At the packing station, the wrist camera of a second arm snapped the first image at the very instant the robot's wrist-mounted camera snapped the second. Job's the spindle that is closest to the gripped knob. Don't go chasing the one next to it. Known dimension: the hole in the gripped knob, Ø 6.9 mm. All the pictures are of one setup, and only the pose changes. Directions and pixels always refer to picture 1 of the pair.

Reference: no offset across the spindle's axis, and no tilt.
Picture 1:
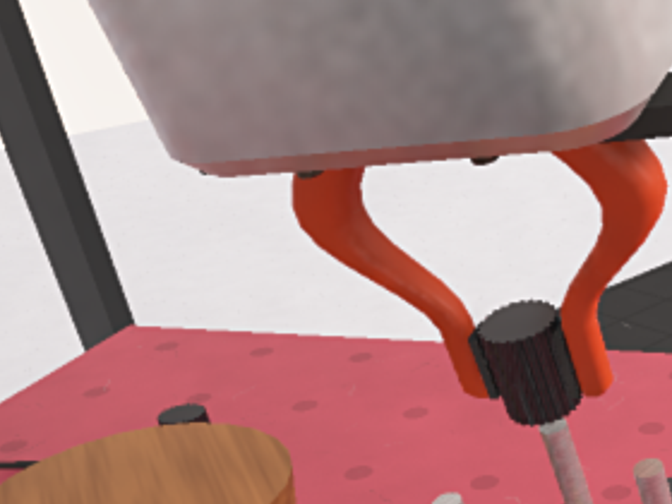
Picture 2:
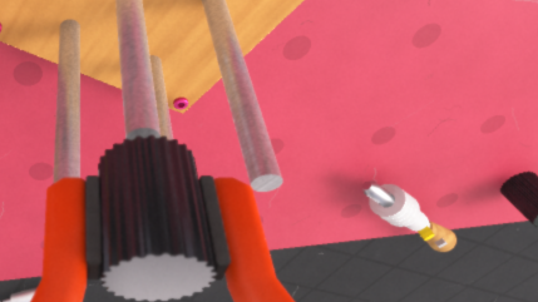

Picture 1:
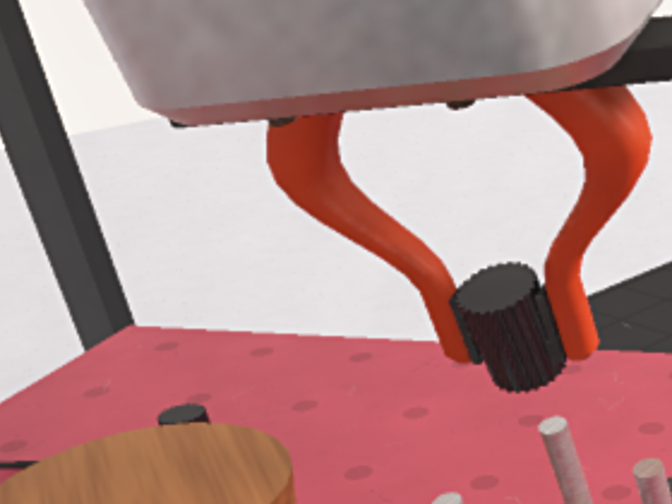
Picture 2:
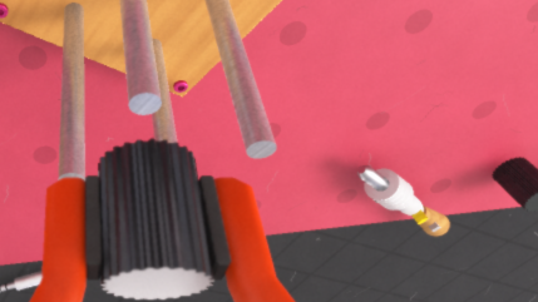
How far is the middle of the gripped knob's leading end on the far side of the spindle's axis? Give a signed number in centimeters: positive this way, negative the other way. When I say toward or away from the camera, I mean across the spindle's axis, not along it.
0.13
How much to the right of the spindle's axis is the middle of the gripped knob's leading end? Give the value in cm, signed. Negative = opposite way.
-0.06
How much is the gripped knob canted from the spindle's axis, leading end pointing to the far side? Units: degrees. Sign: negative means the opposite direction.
6
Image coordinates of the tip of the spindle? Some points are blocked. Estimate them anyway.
x=552, y=425
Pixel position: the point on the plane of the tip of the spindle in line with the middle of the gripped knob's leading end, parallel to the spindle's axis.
x=548, y=423
